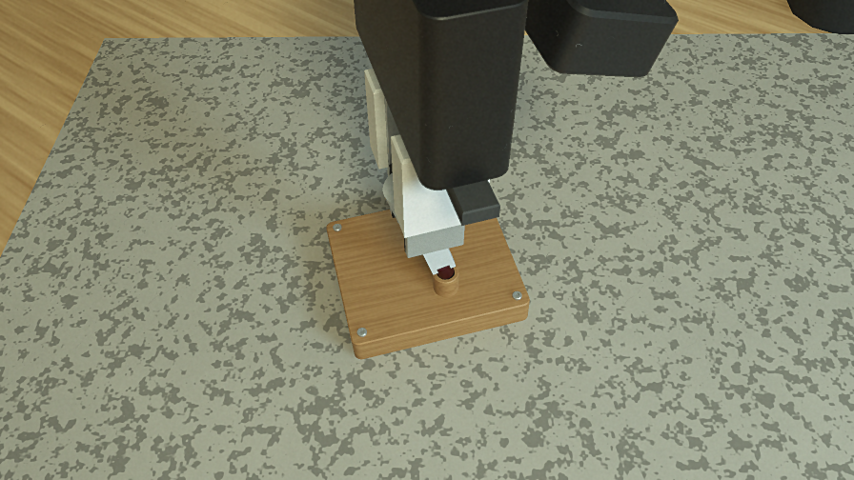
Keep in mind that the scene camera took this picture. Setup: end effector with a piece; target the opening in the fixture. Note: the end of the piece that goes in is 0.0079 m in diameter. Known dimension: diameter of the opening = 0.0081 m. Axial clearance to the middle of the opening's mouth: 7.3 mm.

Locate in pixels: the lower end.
[445, 271]
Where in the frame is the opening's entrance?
[445, 272]
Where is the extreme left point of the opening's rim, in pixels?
[436, 272]
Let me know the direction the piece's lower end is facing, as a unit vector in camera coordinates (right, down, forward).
[0.25, 0.53, 0.81]
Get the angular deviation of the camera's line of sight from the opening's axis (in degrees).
36°
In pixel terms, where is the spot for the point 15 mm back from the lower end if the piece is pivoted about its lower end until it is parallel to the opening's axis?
[445, 251]
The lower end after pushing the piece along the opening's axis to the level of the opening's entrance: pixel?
[446, 281]
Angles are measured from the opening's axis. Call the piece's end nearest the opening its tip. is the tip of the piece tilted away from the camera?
yes
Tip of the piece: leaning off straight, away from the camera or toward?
Away
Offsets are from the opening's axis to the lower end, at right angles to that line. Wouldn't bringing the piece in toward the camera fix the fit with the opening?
No
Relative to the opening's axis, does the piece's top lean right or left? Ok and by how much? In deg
left, 13°
